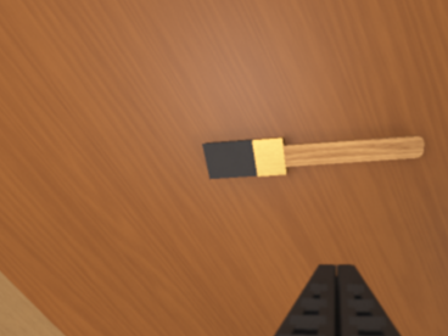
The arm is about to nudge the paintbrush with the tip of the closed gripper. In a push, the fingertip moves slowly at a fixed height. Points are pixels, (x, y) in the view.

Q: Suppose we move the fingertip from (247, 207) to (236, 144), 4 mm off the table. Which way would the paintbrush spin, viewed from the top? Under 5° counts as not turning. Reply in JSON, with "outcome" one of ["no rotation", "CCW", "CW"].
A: {"outcome": "CW"}
